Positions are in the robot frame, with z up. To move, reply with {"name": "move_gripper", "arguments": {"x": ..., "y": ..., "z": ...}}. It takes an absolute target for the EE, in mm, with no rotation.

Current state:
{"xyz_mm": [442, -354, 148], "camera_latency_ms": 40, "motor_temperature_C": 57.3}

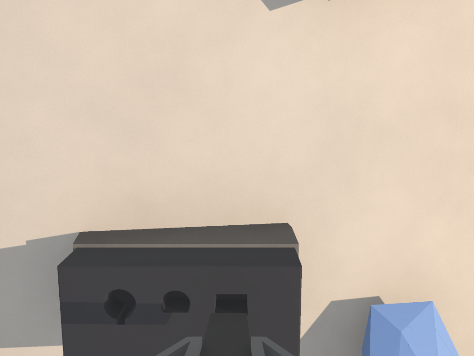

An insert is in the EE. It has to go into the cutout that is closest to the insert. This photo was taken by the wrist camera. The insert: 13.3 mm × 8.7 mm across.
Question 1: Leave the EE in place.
{"name": "move_gripper", "arguments": {"x": 442, "y": -354, "z": 148}}
